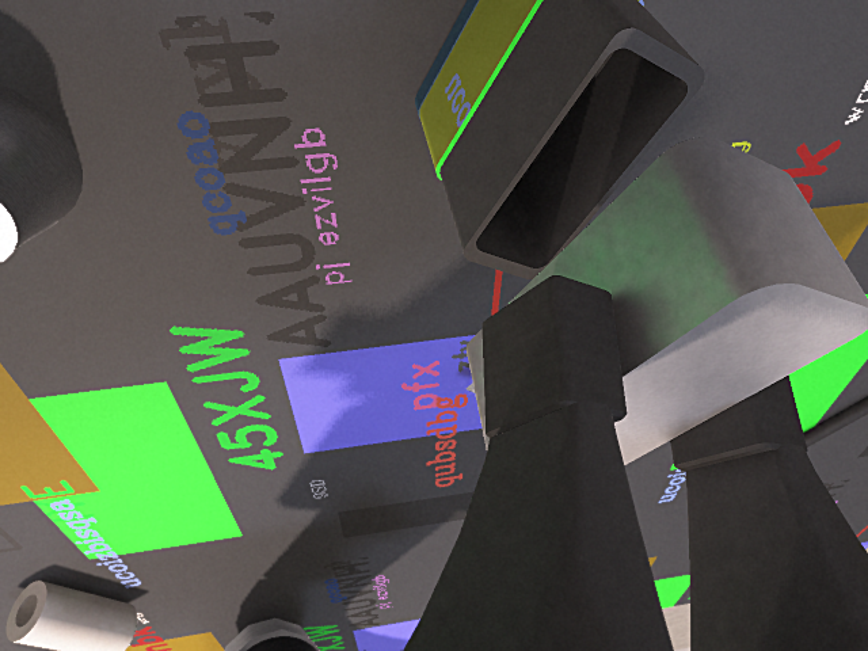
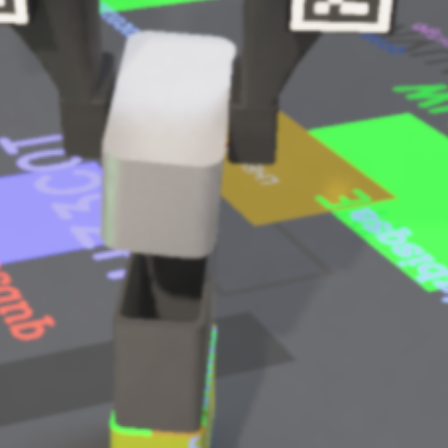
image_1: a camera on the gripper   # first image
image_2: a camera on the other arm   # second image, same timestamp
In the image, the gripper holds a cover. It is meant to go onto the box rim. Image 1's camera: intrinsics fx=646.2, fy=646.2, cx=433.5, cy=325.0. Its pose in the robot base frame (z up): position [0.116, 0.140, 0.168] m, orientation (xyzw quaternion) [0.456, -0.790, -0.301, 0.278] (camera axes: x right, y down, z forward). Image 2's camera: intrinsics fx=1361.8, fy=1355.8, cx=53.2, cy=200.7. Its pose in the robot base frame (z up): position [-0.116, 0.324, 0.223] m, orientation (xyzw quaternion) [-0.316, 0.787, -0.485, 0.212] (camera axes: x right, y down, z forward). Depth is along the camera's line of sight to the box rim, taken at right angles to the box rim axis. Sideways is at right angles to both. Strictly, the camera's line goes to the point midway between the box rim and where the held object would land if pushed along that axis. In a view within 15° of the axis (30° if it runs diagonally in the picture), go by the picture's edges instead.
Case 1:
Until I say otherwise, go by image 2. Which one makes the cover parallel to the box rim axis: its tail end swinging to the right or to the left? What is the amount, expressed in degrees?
Left, 3°
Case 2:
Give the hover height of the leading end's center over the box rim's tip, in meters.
0.0220 m
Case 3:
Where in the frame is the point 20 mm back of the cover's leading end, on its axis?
[172, 96]
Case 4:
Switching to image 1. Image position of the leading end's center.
[608, 277]
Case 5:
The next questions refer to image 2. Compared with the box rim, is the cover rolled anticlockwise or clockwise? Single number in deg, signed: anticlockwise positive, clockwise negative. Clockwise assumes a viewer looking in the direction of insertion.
1
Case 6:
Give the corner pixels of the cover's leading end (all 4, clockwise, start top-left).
[125, 114], [227, 124], [213, 261], [96, 249]
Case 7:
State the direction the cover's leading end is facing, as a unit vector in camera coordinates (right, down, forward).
[-0.01, 0.82, 0.57]
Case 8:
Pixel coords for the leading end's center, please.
[166, 182]
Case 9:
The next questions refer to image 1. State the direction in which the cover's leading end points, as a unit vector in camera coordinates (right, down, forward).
[-0.15, -0.83, 0.54]
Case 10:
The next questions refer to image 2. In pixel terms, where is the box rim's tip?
[167, 271]
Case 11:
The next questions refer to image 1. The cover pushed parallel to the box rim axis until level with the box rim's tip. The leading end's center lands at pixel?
[562, 186]
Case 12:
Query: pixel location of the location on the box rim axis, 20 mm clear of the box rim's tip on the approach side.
[617, 254]
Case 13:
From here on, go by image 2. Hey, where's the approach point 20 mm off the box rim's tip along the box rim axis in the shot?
[168, 185]
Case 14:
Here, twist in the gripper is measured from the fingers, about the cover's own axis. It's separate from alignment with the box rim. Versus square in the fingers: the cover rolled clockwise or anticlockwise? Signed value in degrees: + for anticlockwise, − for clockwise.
0
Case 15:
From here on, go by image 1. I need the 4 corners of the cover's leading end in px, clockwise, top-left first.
[454, 353], [689, 124], [806, 180], [559, 371]
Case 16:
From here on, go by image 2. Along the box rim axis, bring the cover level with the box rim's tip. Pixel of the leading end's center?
[165, 278]
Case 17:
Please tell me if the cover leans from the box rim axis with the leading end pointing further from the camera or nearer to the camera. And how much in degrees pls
Further, 9°
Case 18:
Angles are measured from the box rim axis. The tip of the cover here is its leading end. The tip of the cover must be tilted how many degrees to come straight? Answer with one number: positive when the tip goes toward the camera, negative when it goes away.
+9°
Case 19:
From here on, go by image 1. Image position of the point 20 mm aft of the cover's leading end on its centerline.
[655, 403]
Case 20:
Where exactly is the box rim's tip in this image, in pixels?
[573, 173]
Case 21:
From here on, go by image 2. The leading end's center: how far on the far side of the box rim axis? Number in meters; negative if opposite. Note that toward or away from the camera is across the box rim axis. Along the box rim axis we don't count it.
-0.0028
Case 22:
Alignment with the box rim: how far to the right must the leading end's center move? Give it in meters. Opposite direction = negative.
0.0005
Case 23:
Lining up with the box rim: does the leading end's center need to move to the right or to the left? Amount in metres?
Right, 0.0005 m
